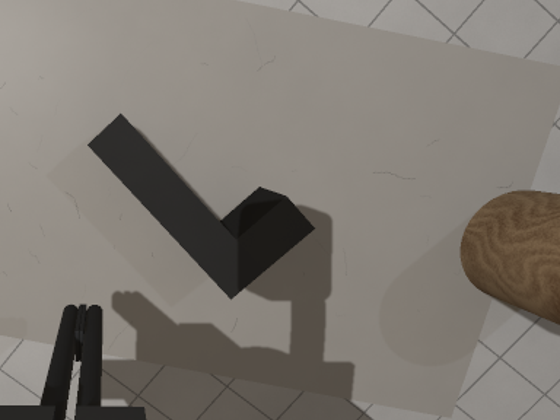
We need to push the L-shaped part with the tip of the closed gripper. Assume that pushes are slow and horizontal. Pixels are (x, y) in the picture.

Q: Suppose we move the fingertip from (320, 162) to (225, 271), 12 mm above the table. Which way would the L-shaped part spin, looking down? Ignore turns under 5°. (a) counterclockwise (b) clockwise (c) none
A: b
